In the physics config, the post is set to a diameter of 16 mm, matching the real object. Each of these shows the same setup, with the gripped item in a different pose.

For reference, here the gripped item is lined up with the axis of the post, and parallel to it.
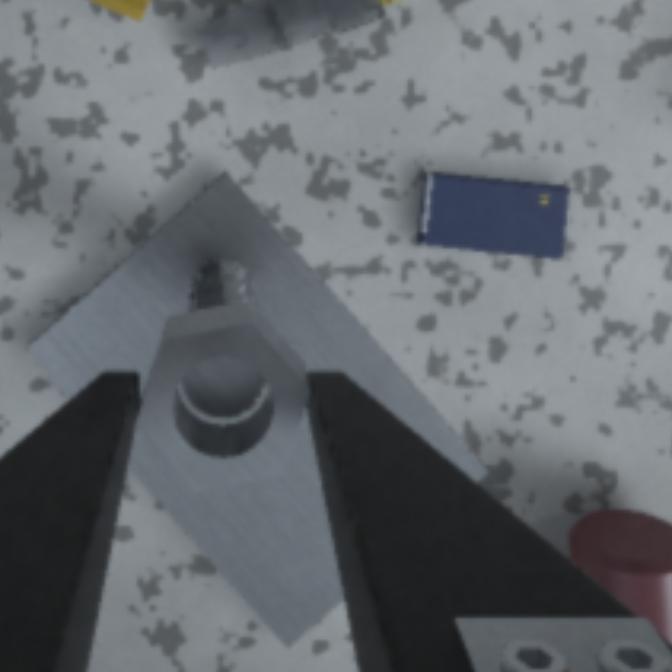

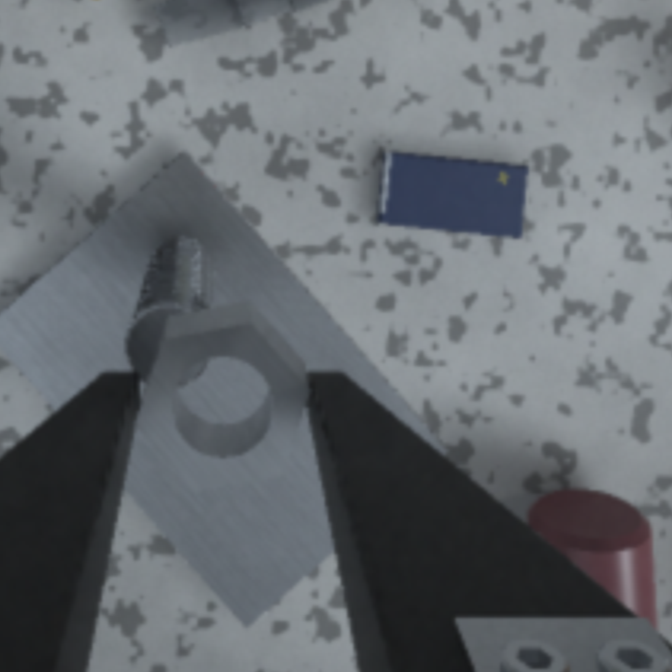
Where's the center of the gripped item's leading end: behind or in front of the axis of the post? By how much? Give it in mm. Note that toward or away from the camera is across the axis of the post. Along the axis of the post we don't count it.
4.4 mm behind
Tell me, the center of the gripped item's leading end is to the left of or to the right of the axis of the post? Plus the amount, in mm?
10.4 mm right
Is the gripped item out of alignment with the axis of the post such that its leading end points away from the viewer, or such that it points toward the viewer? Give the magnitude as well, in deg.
0.4° toward
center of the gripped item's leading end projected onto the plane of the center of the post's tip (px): (223, 377)

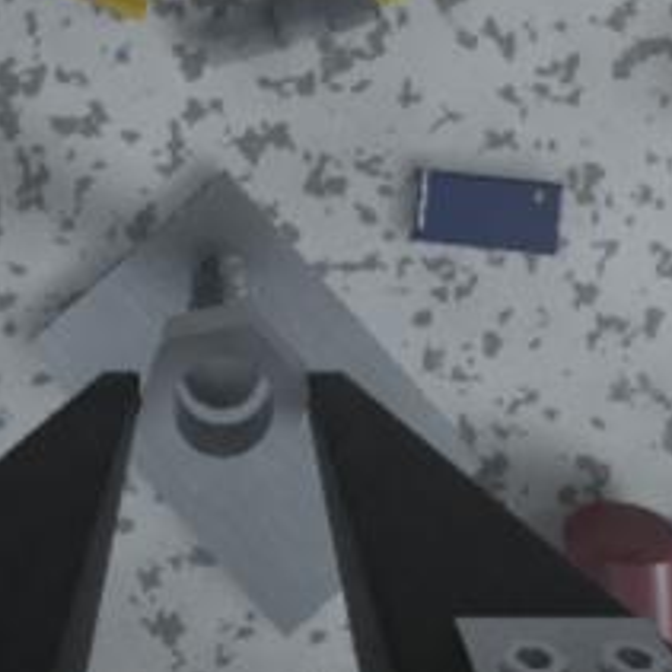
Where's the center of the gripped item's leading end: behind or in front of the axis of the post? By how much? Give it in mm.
0.0 mm
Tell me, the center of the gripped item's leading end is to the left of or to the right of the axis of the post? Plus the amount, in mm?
0.2 mm right
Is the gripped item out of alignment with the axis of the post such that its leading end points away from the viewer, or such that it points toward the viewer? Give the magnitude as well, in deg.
0.2° toward
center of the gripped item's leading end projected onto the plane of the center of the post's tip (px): (223, 369)

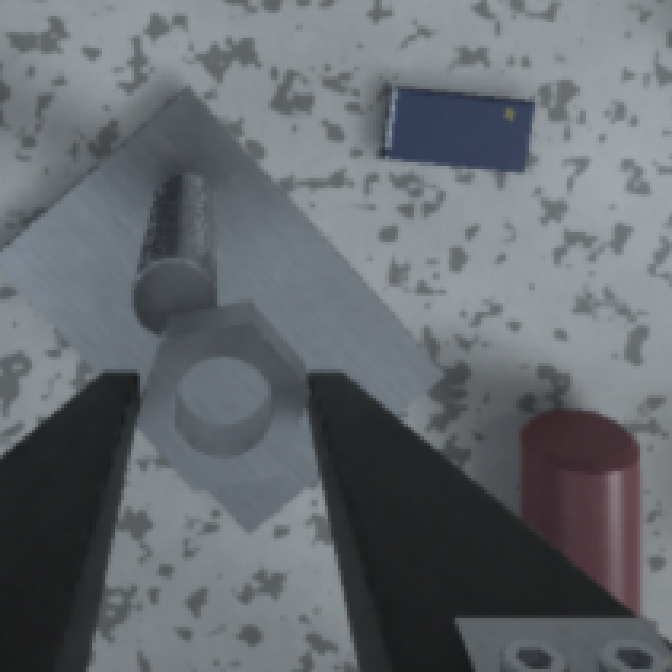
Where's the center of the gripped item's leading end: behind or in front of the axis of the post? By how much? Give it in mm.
12.4 mm behind
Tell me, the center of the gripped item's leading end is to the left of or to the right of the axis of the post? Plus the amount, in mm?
9.7 mm right
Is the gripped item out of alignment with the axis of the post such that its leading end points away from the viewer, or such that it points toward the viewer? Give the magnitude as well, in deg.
7.1° away
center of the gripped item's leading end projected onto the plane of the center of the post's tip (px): (223, 368)
